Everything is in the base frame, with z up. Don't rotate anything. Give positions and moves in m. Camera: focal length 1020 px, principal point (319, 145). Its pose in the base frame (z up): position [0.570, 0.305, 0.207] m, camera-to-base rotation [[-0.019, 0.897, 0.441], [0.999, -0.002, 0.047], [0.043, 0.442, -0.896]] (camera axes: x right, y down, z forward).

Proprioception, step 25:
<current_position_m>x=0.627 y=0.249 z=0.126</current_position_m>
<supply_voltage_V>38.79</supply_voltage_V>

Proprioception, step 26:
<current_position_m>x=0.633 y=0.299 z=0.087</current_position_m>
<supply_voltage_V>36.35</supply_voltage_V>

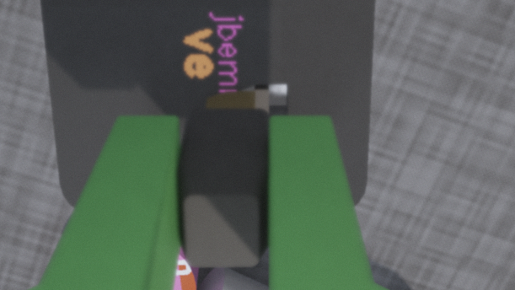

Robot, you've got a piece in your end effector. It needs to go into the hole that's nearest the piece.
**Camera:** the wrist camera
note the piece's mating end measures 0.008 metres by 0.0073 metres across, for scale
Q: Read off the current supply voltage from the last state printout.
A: 36.35 V
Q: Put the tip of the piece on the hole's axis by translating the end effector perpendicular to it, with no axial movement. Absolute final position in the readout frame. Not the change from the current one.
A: x=0.633 y=0.304 z=0.087
